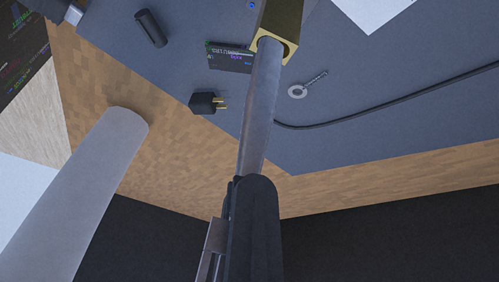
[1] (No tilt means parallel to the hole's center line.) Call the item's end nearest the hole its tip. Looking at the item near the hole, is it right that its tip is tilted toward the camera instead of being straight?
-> No
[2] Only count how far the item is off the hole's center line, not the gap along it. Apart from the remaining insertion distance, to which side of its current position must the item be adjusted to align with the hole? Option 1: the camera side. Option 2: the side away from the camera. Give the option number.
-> 2
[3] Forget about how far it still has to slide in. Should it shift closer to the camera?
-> No
